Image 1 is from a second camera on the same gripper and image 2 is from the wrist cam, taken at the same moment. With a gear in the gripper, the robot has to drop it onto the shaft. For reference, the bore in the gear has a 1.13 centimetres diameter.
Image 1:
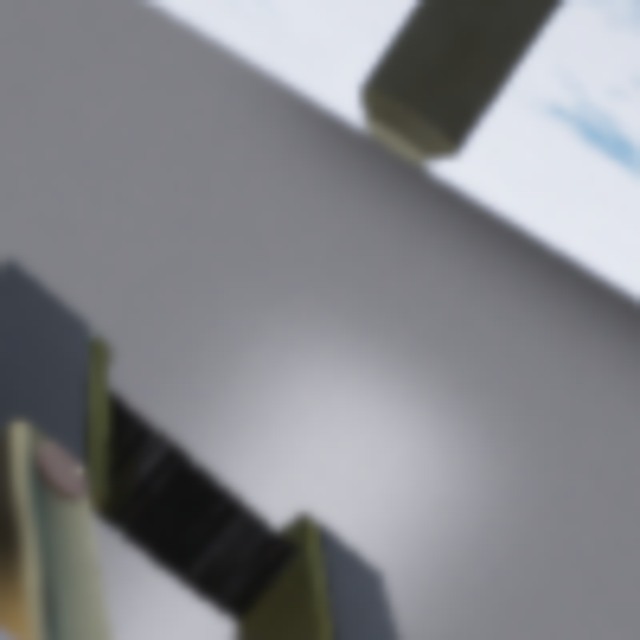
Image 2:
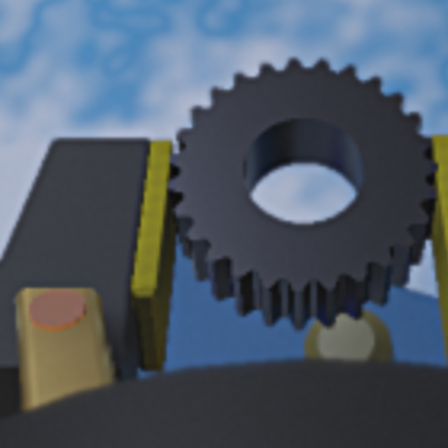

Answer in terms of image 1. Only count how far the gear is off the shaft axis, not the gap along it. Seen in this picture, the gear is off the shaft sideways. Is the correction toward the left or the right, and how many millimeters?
Toward the left, 0.9 mm
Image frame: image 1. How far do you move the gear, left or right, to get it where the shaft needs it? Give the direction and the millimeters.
0.9 mm left
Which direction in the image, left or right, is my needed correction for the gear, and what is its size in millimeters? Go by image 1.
Left, 0.9 mm
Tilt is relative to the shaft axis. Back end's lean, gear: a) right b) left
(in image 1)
b
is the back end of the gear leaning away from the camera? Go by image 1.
no
